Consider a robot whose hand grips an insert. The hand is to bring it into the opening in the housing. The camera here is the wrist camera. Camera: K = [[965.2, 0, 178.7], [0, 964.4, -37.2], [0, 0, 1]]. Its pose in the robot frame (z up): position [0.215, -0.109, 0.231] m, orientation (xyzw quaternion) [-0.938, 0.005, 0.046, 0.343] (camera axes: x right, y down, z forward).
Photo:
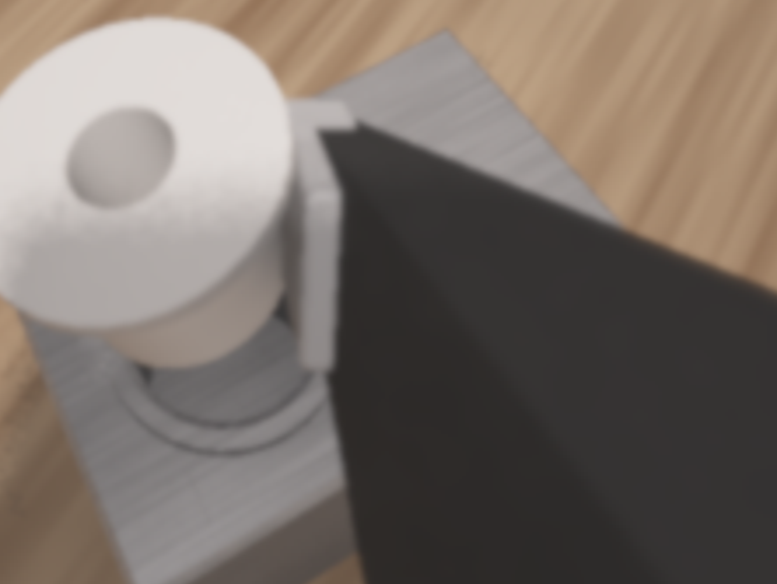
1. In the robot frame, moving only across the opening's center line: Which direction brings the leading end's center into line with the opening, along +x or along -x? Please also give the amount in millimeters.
2.6 mm +x
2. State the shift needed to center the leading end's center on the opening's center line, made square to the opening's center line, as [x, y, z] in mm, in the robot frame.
[2.6, 2.2, 0.0]
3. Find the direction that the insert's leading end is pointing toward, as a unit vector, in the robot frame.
[0.18, -0.03, -0.98]
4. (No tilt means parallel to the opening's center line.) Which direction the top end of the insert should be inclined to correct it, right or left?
It should be inclined to the right.
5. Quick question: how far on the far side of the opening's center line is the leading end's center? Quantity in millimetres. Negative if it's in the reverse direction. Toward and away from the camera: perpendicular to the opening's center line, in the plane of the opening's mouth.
-1.7
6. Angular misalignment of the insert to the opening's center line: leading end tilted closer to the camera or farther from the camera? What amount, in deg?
4° closer
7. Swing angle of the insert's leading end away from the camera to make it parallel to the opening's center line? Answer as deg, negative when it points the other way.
+4
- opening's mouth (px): x=221, y=315
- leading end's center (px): x=182, y=256
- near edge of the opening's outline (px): x=241, y=416
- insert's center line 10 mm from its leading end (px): x=153, y=209
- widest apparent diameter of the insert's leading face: 221 px
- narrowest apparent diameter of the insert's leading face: 194 px
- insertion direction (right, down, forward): [0.09, 0.64, 0.76]
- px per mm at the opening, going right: 8.5
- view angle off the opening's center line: 20°
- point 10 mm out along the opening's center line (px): x=216, y=281
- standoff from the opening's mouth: 22.0 mm
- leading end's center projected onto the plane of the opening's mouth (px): x=199, y=334
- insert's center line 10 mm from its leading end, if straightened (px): x=173, y=211
